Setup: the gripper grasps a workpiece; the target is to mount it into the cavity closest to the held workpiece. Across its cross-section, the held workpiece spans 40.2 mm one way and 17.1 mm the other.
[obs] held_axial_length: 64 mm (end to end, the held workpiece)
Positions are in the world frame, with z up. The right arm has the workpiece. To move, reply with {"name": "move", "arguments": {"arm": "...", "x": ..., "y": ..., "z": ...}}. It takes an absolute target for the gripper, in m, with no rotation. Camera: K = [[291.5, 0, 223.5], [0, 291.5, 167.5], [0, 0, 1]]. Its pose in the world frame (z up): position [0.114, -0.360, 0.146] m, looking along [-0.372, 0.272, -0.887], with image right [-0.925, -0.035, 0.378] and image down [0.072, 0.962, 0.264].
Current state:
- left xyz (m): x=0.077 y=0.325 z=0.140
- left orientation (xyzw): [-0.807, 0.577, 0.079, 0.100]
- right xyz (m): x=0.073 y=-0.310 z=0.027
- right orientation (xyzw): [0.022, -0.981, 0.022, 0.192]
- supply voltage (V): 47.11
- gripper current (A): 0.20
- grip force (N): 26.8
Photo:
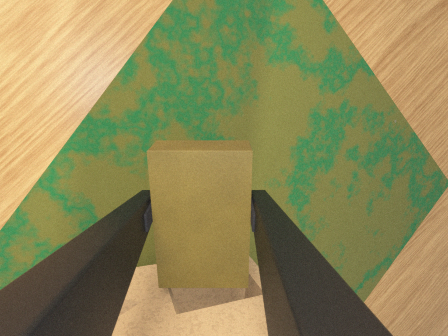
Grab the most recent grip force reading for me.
26.8 N

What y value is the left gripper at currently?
0.325

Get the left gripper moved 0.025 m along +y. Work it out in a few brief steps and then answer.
Now at x=0.077 y=0.325 z=0.140
Move by x=0.000 y=0.025 z=0.000
x: 0.077 + 0.000 = 0.077
y: 0.325 + 0.025 = 0.350
z: 0.140 + 0.000 = 0.140
Answer: {"name": "move", "arguments": {"arm": "left", "x": 0.077, "y": 0.350, "z": 0.140}}
